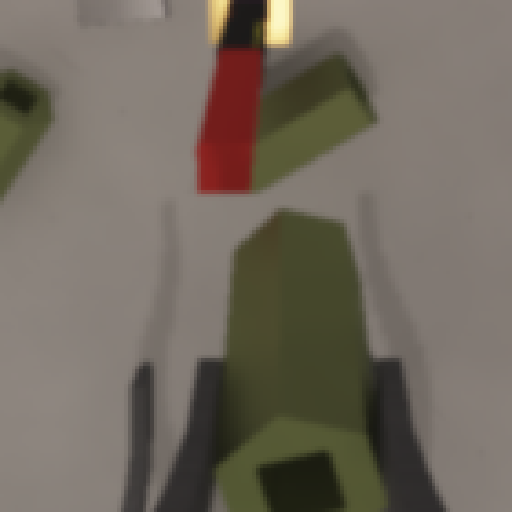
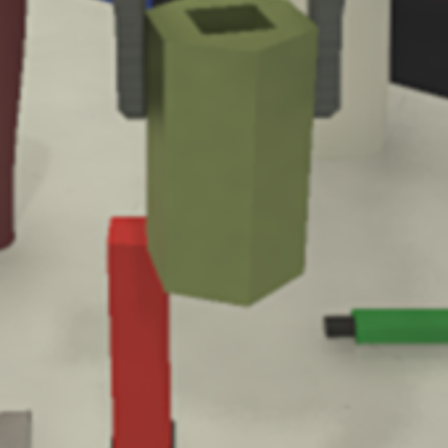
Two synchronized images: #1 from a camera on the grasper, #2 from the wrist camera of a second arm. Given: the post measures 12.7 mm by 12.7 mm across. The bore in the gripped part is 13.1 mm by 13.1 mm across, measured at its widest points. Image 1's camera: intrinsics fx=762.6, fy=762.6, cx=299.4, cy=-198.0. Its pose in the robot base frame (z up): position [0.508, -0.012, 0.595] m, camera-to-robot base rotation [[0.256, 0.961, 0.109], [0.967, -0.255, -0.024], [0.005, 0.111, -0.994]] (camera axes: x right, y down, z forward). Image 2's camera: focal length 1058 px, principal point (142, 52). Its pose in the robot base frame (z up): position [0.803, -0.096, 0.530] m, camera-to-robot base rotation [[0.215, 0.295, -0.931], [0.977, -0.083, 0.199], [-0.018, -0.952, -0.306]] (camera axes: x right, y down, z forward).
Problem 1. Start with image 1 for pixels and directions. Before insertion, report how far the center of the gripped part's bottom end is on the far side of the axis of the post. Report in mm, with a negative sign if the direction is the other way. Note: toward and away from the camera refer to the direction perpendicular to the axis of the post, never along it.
19
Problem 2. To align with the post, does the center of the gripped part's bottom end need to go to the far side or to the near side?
Near side
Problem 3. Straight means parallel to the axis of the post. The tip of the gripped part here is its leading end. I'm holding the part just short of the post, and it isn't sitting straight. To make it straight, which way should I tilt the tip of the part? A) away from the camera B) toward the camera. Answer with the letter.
A
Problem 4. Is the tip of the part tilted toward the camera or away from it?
toward
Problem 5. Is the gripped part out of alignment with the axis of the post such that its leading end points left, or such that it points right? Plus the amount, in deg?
Left, 1°
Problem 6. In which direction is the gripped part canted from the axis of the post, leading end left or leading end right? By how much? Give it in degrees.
Left, 1°
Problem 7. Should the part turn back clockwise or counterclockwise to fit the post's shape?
clockwise
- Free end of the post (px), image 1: (223, 168)
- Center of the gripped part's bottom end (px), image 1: (297, 263)
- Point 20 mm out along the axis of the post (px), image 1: (214, 225)
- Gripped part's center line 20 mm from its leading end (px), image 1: (298, 338)
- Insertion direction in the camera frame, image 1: [0.00, -0.11, 0.99]
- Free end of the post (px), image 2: (138, 230)
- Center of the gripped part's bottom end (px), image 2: (224, 261)
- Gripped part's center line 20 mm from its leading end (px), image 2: (226, 168)
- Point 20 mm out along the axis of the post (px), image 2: (136, 142)
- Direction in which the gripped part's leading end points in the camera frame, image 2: [0.01, 0.93, 0.38]
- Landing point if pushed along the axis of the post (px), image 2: (223, 280)
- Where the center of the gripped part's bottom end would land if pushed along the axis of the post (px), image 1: (297, 250)
